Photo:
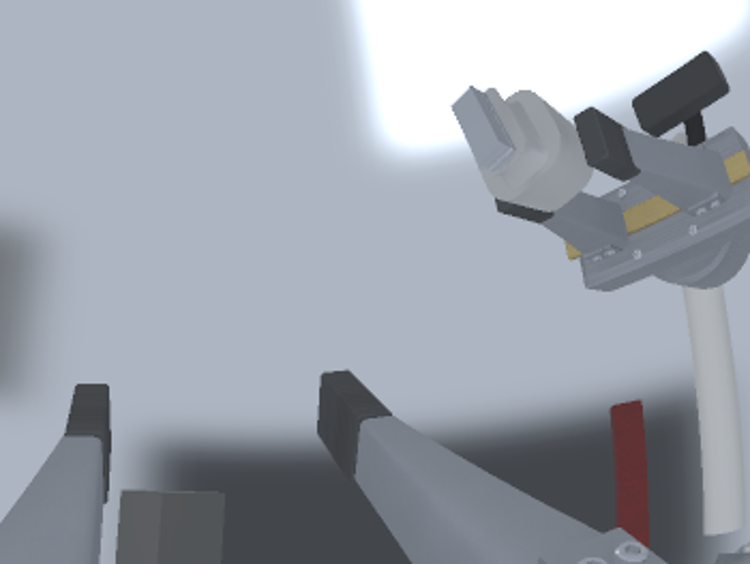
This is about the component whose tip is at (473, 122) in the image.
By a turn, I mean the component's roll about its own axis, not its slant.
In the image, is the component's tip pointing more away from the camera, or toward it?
toward
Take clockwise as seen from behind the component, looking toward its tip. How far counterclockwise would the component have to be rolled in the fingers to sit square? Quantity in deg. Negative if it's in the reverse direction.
14
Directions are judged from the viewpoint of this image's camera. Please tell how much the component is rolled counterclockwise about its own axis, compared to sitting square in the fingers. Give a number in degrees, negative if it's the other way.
14
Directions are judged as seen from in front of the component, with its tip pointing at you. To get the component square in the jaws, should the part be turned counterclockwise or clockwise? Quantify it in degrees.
clockwise, 14°
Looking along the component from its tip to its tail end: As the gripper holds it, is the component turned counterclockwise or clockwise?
counterclockwise
